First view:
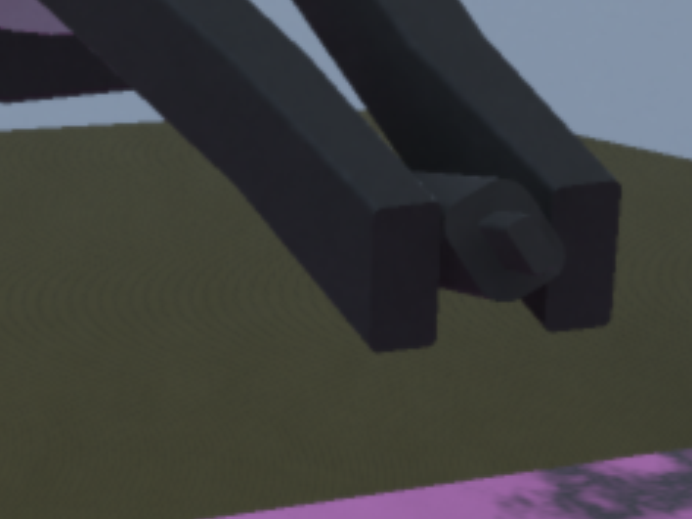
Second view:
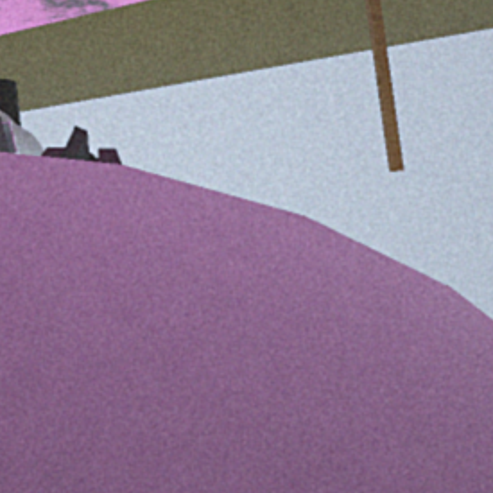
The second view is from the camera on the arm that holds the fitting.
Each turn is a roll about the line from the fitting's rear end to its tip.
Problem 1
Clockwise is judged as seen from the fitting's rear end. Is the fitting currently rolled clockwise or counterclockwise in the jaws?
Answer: clockwise
